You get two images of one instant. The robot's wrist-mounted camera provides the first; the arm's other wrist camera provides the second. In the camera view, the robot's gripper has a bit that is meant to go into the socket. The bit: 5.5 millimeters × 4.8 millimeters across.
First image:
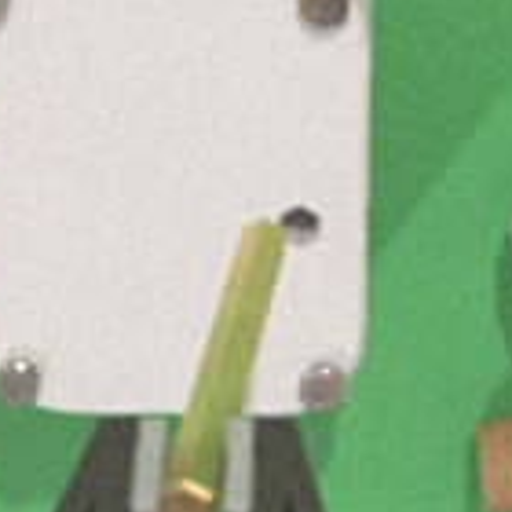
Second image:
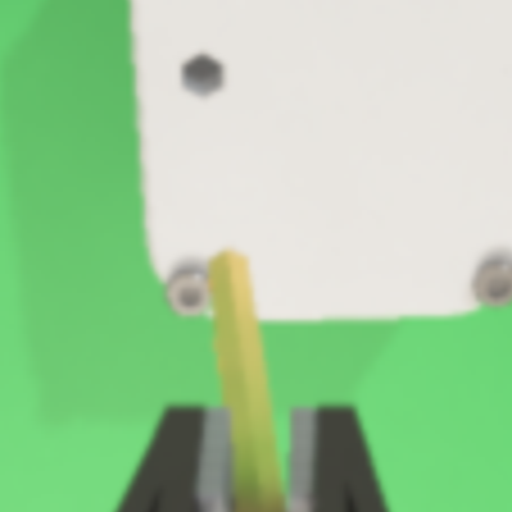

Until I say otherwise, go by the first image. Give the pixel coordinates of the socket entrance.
(299, 226)
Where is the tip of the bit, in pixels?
(264, 237)
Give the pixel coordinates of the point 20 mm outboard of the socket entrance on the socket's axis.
(293, 295)
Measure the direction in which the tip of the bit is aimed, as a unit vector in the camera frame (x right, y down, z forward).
[0.11, -0.53, 0.84]
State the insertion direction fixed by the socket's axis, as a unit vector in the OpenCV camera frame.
[0.05, -0.54, 0.84]
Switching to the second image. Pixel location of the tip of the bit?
(227, 267)
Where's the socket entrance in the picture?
(202, 75)
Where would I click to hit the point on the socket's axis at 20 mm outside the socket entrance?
(200, 137)
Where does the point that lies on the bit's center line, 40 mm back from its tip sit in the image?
(251, 446)
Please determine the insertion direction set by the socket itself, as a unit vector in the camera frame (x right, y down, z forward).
[-0.05, -0.55, 0.83]
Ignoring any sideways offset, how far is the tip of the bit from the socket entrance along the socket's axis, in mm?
30.0 mm
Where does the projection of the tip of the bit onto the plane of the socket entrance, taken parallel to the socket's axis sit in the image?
(228, 164)
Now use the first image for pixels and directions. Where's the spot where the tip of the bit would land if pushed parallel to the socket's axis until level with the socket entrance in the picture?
(277, 138)
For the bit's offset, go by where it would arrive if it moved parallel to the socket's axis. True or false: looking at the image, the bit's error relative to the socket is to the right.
False
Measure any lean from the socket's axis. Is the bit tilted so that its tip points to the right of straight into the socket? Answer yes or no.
yes
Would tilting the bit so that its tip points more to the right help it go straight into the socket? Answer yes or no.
no
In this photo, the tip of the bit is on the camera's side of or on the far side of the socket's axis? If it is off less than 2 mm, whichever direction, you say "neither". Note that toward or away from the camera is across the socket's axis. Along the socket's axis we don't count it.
Camera's side
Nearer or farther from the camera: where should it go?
farther
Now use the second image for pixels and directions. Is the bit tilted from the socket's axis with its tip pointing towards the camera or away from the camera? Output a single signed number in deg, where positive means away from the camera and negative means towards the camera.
-0.3
